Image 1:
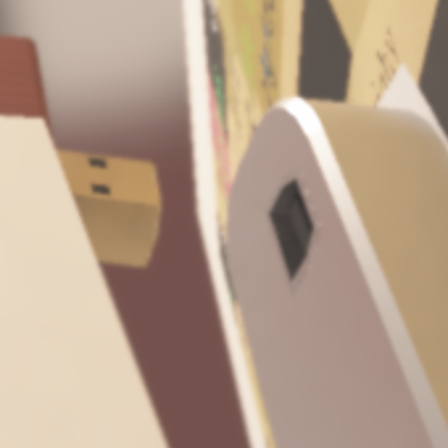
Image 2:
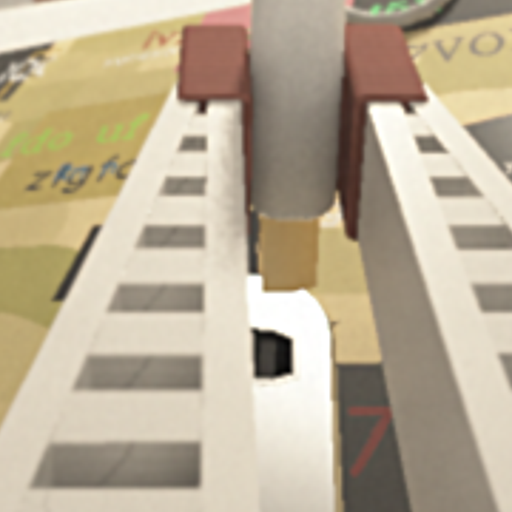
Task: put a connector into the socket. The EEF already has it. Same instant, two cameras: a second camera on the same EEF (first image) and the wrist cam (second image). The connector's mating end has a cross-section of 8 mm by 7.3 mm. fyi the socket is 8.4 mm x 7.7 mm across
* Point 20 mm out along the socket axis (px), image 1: [98, 206]
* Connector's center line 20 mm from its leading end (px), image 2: [292, 138]
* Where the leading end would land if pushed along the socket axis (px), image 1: [304, 224]
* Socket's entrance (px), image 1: [292, 224]
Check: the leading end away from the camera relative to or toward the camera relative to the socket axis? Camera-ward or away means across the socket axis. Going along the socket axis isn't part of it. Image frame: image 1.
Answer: Toward
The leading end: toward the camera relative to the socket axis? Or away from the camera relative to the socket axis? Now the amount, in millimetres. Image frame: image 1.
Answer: 2.7 mm toward
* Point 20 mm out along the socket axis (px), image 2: [271, 235]
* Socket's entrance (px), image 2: [267, 353]
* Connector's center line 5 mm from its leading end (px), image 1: [99, 203]
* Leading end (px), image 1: [149, 210]
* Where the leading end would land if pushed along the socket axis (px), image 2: [282, 364]
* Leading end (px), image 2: [286, 272]
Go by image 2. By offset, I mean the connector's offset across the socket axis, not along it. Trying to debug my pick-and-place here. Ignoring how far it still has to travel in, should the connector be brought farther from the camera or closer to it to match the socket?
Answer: Farther
